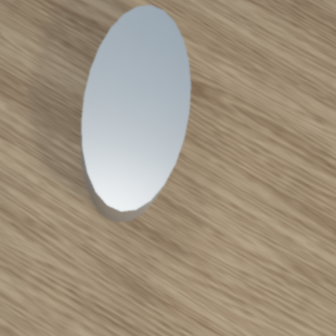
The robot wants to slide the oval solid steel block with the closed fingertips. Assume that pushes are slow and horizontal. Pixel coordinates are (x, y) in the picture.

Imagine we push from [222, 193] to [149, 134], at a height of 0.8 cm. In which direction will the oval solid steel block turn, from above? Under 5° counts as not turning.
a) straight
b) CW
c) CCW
a

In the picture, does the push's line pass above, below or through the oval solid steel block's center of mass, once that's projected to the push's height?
Through it

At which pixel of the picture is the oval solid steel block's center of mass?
[133, 113]
